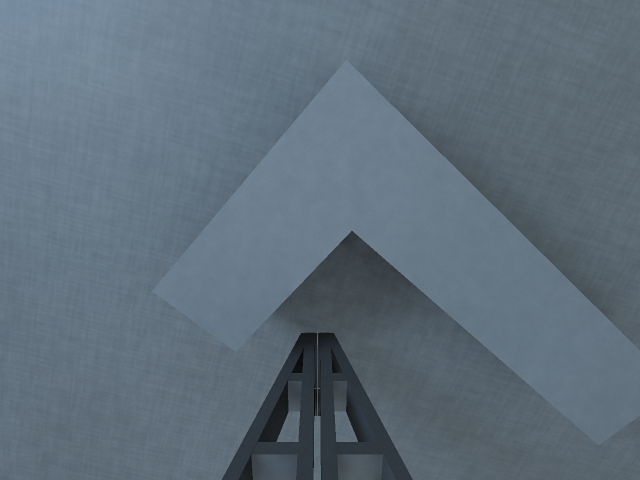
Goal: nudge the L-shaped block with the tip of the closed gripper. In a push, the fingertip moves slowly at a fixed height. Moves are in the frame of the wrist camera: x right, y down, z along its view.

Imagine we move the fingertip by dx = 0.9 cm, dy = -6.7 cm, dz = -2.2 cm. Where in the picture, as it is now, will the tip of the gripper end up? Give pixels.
(350, 119)

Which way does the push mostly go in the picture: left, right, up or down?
up

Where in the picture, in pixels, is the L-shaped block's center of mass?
(415, 256)

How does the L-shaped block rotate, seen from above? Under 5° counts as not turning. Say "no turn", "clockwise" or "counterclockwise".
clockwise
